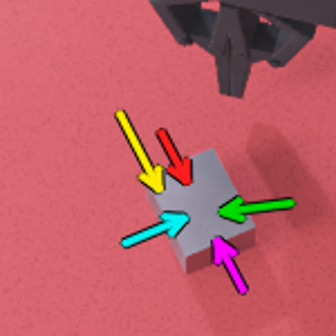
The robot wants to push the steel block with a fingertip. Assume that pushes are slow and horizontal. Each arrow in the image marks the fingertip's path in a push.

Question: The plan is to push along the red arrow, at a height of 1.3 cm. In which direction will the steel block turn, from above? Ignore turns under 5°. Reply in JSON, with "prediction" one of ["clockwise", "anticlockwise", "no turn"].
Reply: {"prediction": "no turn"}
